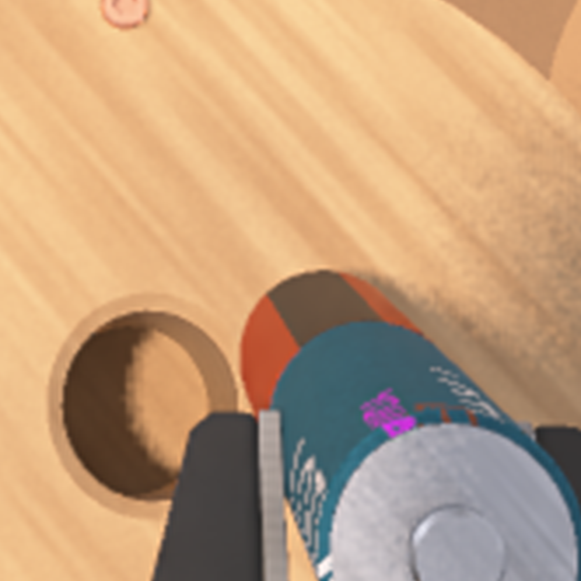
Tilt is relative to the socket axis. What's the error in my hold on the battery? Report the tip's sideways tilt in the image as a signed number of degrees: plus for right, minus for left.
4°
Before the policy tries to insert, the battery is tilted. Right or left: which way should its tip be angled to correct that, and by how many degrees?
Left, 4 degrees
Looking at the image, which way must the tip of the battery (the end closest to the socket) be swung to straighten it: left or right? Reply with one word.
left
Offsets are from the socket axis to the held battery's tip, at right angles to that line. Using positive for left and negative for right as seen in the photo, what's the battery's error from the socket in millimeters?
-13.1 mm
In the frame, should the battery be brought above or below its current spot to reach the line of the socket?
Below
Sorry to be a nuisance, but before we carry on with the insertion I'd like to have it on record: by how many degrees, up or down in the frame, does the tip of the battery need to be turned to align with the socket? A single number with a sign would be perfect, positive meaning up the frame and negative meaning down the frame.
-14°
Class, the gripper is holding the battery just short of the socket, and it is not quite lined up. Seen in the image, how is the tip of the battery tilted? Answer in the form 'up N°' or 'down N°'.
up 14°
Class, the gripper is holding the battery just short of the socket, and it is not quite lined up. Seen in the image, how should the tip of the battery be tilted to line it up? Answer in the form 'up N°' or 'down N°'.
down 14°
